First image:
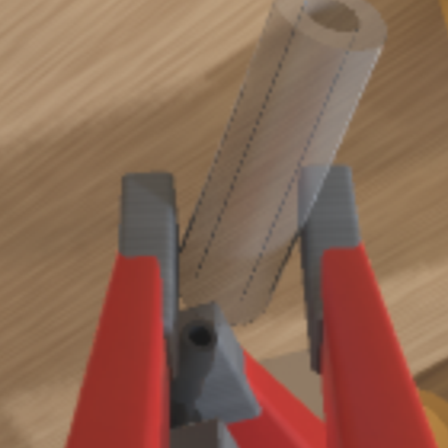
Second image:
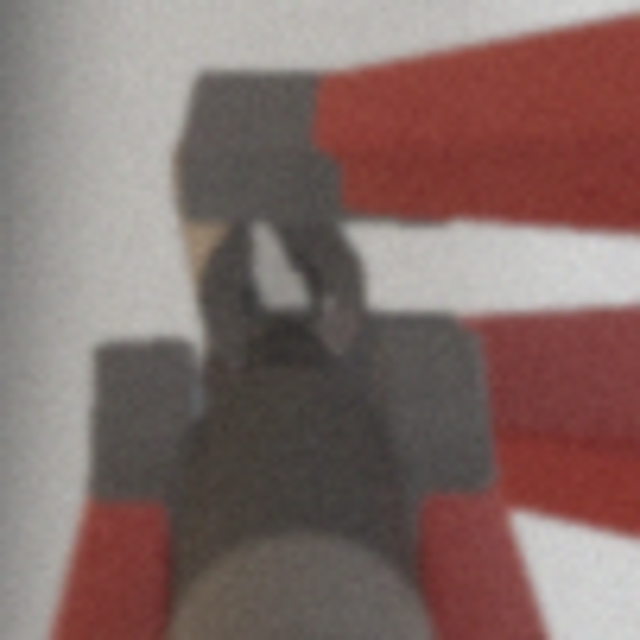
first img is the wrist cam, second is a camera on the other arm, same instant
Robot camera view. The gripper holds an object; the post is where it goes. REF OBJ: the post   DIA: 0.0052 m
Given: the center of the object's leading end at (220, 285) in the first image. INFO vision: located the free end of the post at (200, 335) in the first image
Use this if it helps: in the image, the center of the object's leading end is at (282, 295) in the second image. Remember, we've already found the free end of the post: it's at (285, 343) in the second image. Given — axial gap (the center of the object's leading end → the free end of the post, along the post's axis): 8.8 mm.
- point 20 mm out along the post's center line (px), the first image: (247, 215)
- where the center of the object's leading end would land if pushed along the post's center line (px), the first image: (200, 335)
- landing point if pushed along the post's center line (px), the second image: (285, 343)
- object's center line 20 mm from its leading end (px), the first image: (278, 144)

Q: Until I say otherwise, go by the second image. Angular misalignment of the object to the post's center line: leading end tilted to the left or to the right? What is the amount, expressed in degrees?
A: 5° right

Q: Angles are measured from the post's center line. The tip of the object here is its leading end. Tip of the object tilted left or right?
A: Right
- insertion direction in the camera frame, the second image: [0.01, 0.08, -1.00]
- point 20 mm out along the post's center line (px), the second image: (281, 243)
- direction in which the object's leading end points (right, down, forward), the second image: [0.09, 0.03, -1.00]

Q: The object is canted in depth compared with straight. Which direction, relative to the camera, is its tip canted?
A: Toward the camera

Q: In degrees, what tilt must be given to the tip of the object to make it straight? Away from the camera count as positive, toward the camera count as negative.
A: +2°
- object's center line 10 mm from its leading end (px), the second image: (268, 255)

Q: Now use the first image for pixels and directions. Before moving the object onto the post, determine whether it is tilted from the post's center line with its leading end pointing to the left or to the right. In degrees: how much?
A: 1° left

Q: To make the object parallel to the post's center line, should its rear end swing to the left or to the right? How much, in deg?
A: 1° left
